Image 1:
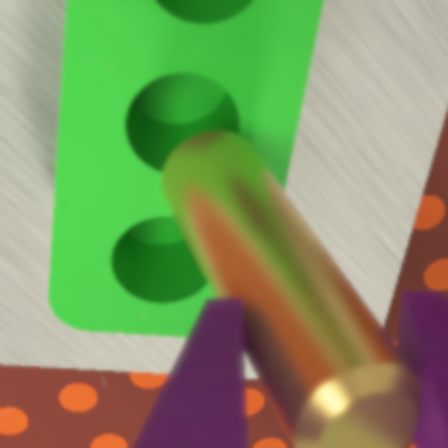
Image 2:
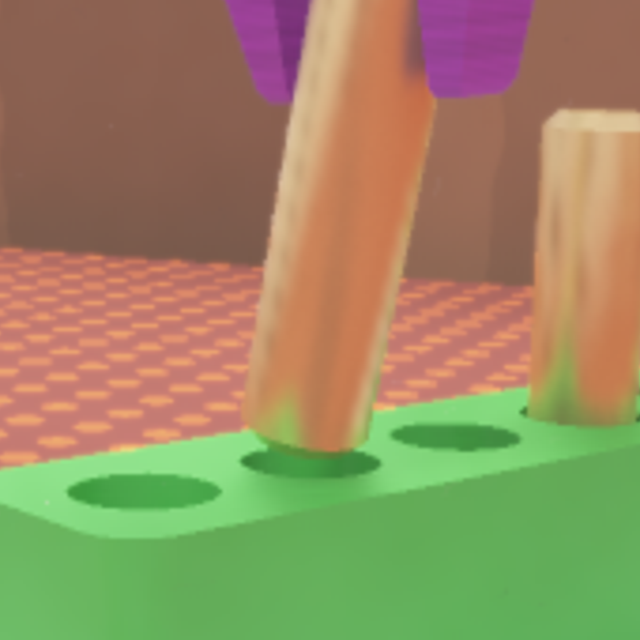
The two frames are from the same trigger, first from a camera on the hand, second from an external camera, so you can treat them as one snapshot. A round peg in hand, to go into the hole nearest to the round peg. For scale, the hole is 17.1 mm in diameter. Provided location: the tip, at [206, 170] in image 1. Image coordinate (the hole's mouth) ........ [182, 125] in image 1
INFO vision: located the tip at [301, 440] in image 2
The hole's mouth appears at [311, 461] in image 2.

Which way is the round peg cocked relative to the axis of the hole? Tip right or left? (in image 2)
Left
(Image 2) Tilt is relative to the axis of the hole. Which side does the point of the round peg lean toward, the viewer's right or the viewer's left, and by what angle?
The viewer's left, 9°
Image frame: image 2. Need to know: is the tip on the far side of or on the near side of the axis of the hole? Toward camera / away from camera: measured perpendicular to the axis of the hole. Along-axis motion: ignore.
Near side
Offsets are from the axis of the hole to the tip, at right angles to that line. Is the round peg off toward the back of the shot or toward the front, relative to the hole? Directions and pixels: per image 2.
Toward the front
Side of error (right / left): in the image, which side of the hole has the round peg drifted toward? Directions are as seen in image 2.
Left
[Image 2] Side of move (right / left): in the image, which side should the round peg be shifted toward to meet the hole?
Right
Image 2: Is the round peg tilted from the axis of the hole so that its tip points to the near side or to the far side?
Far side
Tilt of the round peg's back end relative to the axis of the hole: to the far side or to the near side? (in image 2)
Near side
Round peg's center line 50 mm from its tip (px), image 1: [340, 387]
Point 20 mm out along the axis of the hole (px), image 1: [189, 193]
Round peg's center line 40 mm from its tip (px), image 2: [367, 89]
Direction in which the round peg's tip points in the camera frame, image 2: [-0.20, 0.86, 0.47]
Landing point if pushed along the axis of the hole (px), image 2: [301, 473]
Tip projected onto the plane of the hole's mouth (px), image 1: [205, 157]
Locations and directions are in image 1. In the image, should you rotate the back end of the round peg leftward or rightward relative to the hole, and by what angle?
Leftward, 13°
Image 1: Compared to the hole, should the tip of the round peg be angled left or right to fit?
Right.
